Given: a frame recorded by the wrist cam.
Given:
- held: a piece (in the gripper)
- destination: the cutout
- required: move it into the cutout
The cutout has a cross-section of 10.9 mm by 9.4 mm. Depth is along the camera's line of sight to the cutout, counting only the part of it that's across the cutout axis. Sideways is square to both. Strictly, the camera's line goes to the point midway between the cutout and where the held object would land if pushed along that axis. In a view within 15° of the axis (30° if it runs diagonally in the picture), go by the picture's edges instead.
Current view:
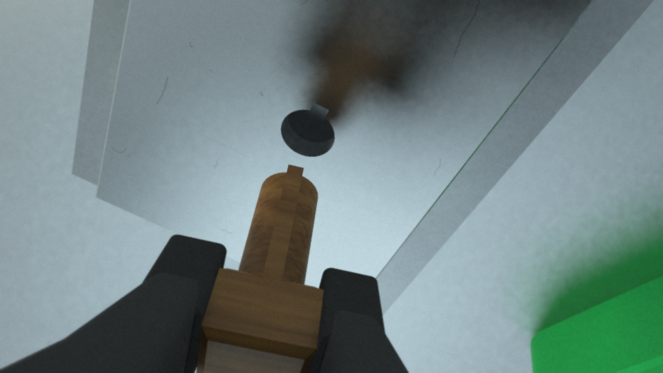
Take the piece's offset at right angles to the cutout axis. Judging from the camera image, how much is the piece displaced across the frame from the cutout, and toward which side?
1 mm toward the right

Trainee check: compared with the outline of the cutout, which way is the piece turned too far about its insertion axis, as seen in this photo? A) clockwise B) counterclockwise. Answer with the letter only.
B

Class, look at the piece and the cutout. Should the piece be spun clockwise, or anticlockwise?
clockwise

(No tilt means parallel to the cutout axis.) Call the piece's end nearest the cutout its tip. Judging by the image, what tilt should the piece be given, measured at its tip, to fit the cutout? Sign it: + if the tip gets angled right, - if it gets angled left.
8°

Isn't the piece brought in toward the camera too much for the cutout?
No

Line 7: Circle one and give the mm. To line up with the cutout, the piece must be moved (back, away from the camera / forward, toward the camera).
Forward, toward the camera, 3 mm
